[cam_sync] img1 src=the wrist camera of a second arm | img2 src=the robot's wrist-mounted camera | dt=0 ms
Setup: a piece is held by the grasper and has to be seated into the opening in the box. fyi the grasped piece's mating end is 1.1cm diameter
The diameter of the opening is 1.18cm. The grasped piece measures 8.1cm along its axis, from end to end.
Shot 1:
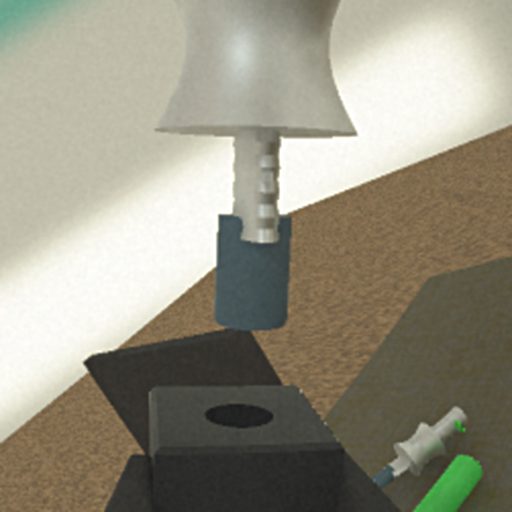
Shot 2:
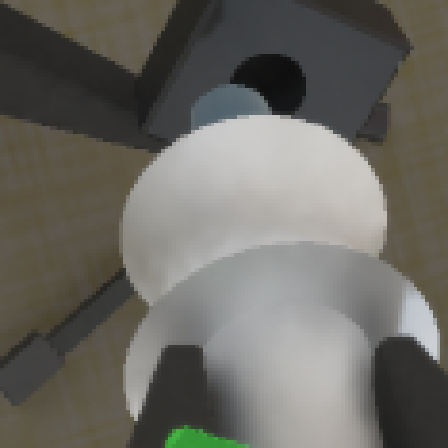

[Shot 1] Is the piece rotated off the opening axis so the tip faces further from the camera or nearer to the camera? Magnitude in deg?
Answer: further, 1.0°
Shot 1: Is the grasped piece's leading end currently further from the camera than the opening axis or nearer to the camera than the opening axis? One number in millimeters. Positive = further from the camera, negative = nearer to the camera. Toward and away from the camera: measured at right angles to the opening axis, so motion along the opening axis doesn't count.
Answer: -9
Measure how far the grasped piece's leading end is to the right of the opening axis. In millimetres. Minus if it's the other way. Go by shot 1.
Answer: 1
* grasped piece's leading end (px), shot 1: (250, 322)
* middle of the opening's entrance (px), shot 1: (239, 415)
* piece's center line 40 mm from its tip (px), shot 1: (257, 52)
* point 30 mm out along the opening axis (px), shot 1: (245, 239)
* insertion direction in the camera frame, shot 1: [-0.01, 1.00, 0.09]
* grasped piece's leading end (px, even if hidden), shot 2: (229, 121)
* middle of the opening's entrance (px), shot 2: (267, 89)
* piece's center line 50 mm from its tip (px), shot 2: (279, 354)
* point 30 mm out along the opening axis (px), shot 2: (302, 191)
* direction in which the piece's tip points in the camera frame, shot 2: [-0.01, -0.35, 0.94]
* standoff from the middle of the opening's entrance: 18 mm
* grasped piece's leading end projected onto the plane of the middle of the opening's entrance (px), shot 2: (214, 64)
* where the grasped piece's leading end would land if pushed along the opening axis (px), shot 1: (245, 435)
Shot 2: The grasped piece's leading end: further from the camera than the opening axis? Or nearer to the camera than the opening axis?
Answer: nearer
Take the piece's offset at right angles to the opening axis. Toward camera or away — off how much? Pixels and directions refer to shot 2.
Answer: 7 mm toward the camera.
